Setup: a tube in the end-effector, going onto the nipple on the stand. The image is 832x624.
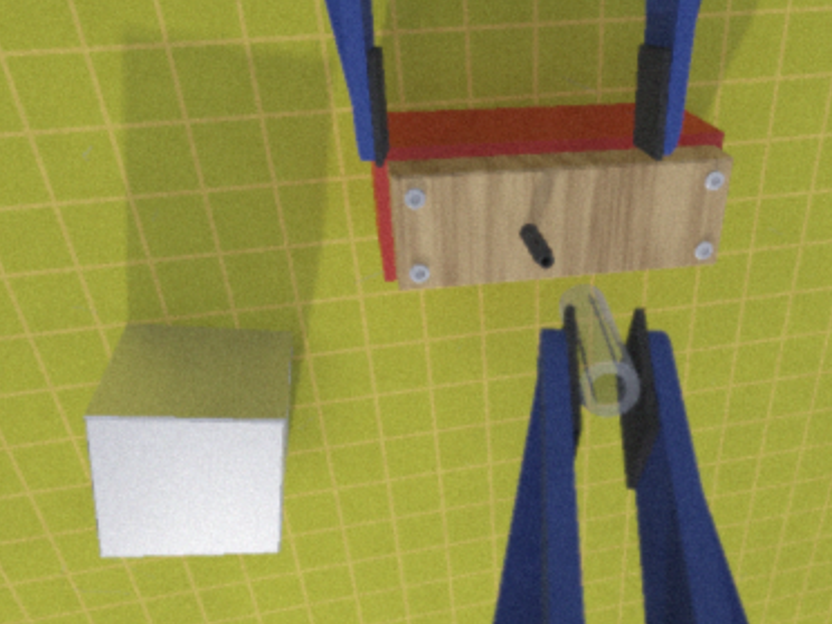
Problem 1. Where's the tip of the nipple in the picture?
(546, 261)
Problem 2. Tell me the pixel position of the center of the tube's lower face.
(582, 306)
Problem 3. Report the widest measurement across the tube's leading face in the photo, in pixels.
47 px
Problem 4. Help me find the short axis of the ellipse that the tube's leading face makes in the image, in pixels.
44 px
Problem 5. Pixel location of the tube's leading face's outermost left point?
(558, 307)
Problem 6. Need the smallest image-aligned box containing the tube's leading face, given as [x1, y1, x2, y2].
[558, 283, 605, 328]
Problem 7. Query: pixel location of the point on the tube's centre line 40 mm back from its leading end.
(608, 386)
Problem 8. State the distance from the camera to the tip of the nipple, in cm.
18.2 cm
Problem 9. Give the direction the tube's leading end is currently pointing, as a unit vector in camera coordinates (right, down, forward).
[-0.02, -0.38, 0.93]
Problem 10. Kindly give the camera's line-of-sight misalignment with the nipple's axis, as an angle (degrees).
28.5 degrees
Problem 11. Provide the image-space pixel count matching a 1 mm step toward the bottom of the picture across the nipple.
3.7
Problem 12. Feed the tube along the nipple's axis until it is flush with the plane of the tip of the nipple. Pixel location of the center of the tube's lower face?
(550, 255)
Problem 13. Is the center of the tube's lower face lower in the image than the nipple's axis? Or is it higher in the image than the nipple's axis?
higher
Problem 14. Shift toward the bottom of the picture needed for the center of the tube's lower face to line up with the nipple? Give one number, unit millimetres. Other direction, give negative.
1.5
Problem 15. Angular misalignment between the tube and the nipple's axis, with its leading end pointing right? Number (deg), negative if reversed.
11.1
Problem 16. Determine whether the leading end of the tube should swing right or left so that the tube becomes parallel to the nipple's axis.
left
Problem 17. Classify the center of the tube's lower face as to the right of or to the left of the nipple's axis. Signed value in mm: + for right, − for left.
0.9
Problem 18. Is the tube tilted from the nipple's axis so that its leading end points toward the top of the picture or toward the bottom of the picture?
down
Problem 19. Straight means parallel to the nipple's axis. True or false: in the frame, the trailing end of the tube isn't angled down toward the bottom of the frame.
True
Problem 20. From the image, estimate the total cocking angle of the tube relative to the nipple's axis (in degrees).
14.3 degrees
